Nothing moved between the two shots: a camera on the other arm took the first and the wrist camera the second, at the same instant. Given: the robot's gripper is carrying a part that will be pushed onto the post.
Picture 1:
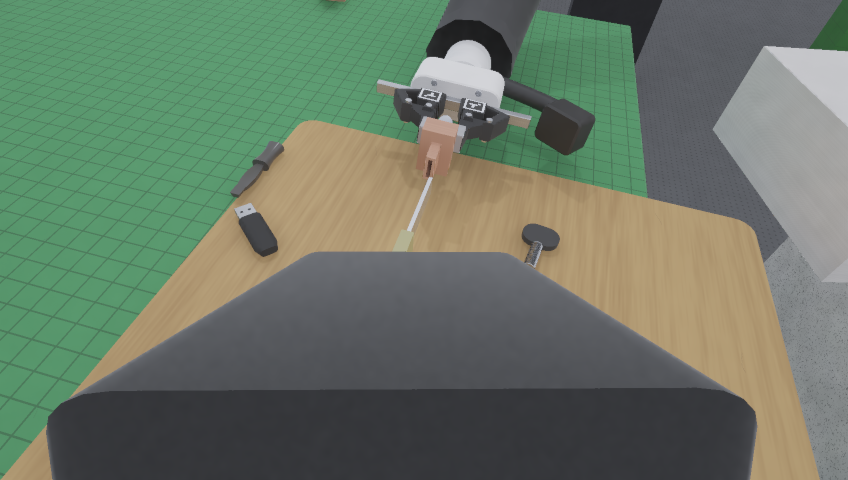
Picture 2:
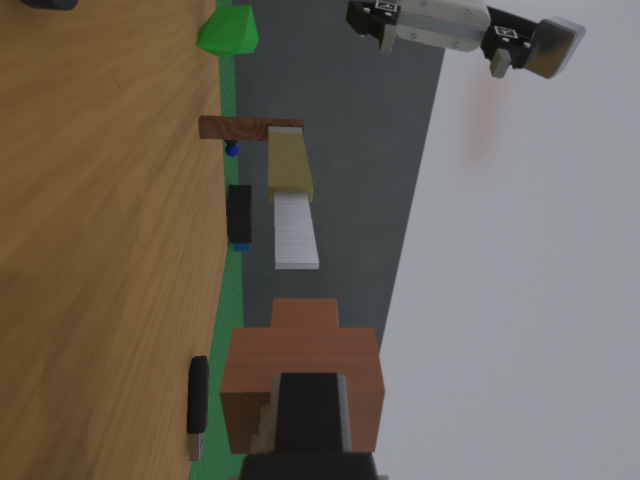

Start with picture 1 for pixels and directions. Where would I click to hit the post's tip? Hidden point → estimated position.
[430, 185]
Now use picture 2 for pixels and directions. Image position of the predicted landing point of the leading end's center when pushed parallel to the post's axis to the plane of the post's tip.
[301, 277]
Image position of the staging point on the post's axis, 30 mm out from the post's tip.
[304, 341]
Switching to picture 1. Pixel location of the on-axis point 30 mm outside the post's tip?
[441, 156]
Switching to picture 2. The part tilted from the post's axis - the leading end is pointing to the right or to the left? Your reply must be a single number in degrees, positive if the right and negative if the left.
5
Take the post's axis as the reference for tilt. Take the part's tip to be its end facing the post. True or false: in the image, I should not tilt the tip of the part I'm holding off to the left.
False
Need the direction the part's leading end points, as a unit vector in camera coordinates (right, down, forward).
[-0.02, -0.56, 0.83]
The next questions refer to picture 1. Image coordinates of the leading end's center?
[428, 168]
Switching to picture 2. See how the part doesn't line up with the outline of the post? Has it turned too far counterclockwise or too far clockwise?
counterclockwise
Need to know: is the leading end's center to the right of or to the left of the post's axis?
right
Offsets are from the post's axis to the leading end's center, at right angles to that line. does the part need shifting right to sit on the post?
no
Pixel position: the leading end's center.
[304, 306]
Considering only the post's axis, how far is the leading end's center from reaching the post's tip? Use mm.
13.0 mm
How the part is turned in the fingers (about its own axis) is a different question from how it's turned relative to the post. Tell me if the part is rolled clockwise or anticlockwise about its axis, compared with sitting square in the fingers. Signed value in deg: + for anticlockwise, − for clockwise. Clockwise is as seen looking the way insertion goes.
0
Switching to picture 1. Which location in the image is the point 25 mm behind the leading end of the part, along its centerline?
[436, 148]
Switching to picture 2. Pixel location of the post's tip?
[297, 266]
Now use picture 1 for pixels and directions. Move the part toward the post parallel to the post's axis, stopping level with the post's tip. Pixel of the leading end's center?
[423, 181]
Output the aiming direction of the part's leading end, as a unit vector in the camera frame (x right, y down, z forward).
[-0.21, 0.66, -0.72]
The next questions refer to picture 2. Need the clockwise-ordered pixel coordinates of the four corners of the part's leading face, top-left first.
[273, 297], [336, 297], [335, 315], [274, 315]
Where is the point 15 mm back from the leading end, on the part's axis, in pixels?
[304, 349]
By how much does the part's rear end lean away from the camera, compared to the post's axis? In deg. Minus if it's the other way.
2
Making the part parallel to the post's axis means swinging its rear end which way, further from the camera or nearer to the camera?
nearer
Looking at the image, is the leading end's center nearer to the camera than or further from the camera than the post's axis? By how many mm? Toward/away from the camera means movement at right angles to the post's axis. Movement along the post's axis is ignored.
4.4 mm further
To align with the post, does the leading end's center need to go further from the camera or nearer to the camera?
nearer
